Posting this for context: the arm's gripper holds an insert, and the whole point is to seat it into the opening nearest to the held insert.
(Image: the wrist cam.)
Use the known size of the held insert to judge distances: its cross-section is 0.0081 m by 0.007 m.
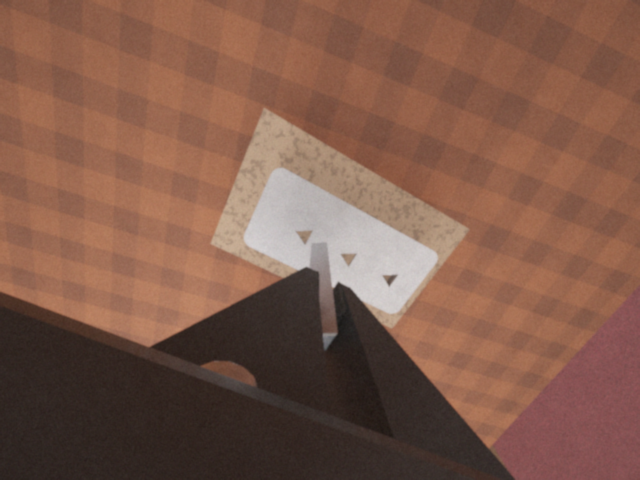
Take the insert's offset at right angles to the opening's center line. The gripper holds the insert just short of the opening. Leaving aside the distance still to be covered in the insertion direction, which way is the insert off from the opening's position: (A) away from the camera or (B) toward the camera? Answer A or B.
A
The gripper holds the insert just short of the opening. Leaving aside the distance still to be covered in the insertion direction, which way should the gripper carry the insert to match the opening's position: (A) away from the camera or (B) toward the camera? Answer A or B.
B
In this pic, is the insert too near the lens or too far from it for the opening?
Too far
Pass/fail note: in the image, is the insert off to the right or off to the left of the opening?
Off to the right
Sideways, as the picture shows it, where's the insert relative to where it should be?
Too far right
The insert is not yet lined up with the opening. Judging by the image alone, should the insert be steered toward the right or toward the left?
Toward the left
